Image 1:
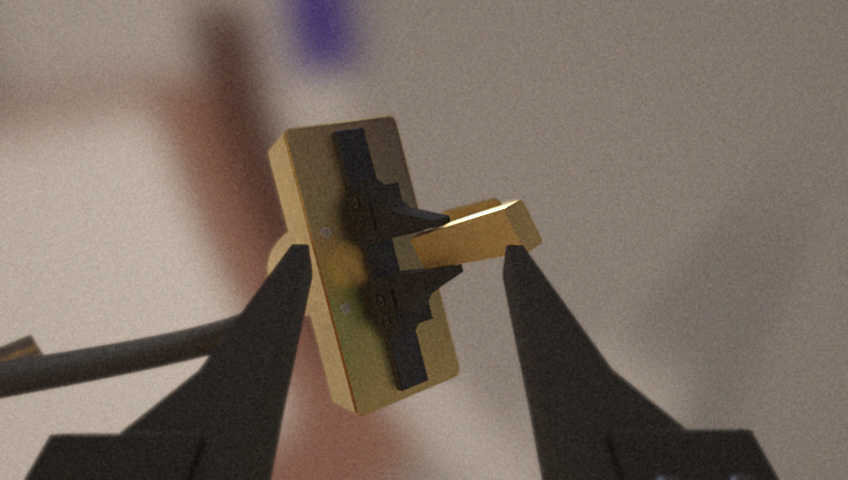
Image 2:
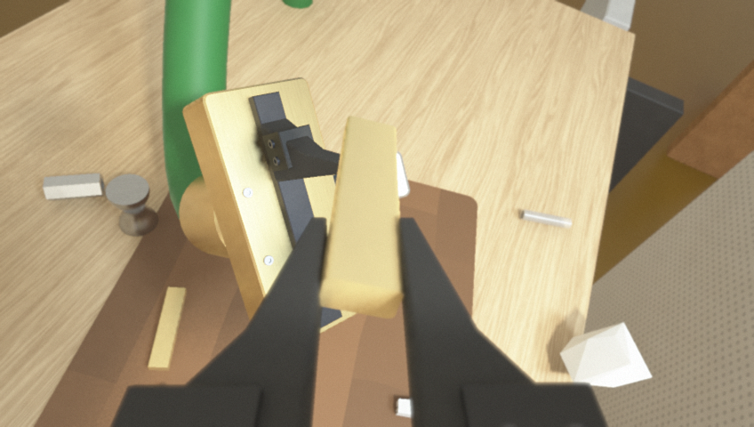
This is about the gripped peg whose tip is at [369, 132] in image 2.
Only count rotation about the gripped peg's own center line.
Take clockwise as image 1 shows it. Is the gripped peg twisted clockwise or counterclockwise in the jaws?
Counterclockwise

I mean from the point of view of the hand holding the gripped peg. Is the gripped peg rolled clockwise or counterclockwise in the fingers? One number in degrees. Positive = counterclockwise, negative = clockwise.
-13

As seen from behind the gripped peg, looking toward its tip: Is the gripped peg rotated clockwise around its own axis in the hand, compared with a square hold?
Yes

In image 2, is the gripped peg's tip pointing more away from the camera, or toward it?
Away
